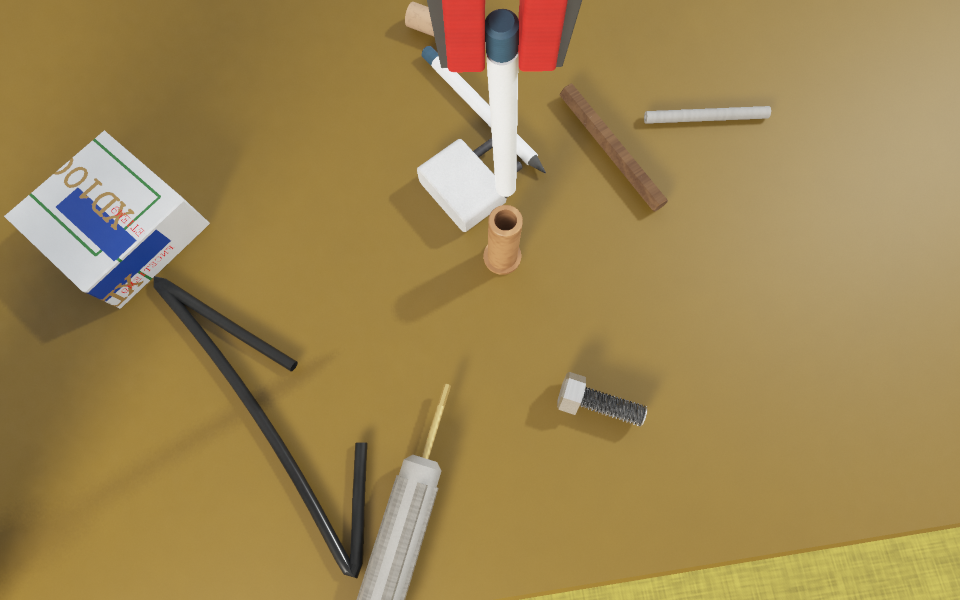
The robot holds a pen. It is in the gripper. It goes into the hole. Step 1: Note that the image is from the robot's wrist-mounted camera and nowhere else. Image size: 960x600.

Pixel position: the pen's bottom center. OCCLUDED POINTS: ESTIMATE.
[506, 197]

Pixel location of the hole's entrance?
[505, 220]

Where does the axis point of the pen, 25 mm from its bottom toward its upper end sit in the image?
[505, 170]

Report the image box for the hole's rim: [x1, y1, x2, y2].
[494, 209, 517, 230]

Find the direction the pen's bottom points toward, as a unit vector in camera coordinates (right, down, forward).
[0.06, 0.19, 0.98]

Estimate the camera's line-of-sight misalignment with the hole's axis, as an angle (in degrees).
25

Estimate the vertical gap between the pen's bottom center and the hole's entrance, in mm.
27

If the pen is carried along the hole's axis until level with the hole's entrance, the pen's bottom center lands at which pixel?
[503, 227]

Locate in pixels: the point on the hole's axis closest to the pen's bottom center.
[508, 189]

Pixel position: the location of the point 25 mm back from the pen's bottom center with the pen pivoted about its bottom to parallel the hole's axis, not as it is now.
[509, 162]

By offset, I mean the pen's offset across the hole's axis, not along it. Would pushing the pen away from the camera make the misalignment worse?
No

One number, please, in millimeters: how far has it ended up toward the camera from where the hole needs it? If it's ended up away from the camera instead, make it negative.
+3 mm

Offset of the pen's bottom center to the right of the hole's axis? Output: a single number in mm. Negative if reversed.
-1

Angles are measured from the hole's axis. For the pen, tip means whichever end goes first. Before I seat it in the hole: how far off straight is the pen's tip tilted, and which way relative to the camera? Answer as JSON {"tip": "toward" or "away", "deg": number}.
{"tip": "away", "deg": 6}

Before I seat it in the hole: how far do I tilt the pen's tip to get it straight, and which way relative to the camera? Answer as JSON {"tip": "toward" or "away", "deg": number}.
{"tip": "toward", "deg": 6}
